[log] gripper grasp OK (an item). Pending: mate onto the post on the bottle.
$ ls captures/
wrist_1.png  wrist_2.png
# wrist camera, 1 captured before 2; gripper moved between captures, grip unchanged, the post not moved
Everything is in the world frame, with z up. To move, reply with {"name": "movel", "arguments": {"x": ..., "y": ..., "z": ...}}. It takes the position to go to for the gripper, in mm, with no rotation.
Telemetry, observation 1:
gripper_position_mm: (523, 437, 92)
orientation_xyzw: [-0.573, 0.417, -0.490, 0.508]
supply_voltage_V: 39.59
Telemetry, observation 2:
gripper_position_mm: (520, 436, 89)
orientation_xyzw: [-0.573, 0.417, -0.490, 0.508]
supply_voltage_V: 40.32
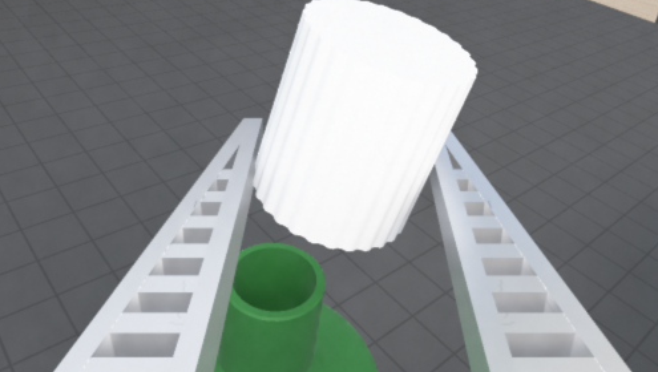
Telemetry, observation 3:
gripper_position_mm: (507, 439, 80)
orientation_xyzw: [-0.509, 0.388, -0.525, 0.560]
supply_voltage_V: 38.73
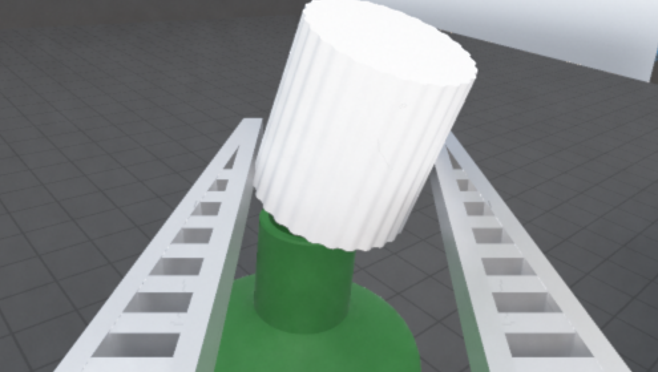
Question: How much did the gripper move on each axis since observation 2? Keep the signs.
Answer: (-13, 3, -9)

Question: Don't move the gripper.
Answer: {"name": "movel", "arguments": {"x": 507, "y": 439, "z": 80}}
